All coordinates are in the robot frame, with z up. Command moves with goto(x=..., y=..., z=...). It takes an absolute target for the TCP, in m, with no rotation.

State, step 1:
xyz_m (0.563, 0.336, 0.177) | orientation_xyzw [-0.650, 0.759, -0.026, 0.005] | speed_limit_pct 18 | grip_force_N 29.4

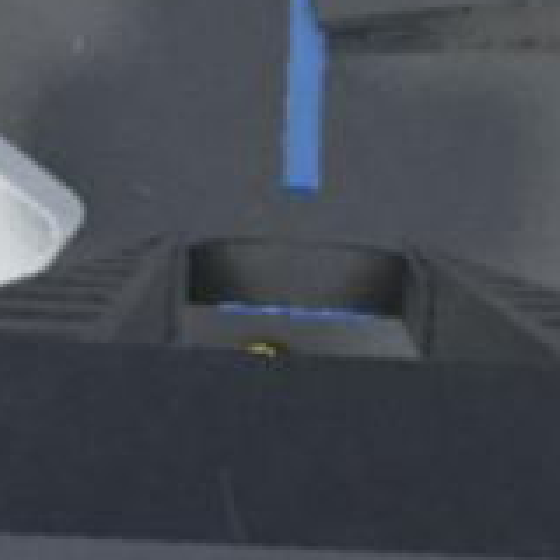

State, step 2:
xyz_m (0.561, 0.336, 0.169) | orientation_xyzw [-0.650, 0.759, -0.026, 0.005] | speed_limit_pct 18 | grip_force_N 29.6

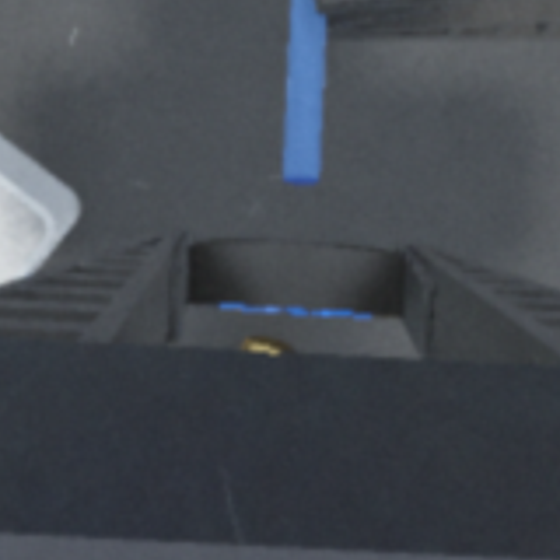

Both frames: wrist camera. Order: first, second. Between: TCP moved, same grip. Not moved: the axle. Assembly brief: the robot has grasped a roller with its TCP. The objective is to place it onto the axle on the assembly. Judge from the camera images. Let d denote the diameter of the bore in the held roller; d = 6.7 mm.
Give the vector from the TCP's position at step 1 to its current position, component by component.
(-0.002, 0.000, -0.008)

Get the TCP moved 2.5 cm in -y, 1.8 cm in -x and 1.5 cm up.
goto(x=0.543, y=0.311, z=0.184)
